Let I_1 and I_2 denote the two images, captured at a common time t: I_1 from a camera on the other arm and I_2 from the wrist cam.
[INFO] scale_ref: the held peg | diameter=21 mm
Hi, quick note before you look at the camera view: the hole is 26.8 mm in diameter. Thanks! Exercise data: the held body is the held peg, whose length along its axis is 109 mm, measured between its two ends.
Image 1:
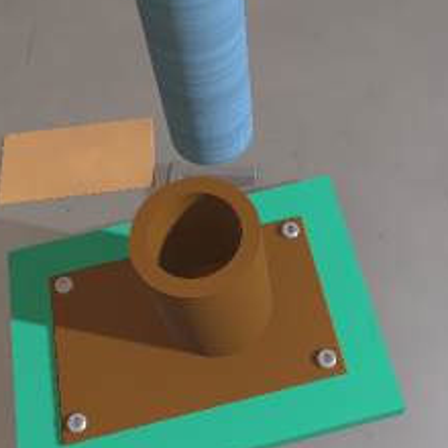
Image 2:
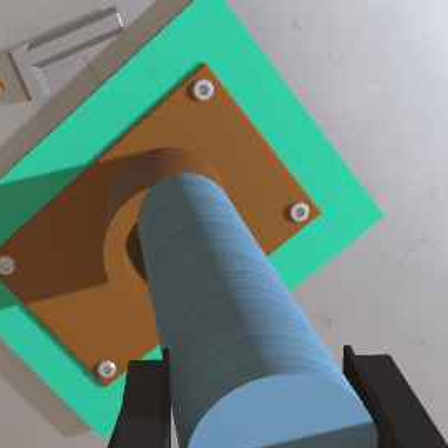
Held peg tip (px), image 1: (211, 130)
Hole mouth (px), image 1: (194, 234)
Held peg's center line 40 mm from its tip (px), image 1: (194, 24)
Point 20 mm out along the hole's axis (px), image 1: (183, 200)
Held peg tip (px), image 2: (185, 221)
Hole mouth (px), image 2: (175, 255)
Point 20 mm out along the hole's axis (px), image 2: (179, 279)
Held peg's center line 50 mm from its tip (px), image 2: (213, 292)
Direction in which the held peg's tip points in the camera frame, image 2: [-0.09, -0.42, 0.90]
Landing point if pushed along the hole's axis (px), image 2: (179, 192)
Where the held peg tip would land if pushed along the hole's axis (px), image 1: (224, 188)
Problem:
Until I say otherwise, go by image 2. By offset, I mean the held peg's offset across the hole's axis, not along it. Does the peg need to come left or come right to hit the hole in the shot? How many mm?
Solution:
Left, 0.9 mm
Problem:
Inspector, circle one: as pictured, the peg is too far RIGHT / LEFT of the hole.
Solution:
Right
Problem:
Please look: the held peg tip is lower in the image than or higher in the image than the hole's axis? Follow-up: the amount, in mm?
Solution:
Higher, 16.4 mm
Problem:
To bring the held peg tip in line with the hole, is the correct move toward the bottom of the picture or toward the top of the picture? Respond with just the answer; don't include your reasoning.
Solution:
Down
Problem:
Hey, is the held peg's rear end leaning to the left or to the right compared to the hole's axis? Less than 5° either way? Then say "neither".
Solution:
neither
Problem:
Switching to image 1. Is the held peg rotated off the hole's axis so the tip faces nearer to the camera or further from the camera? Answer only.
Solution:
Further
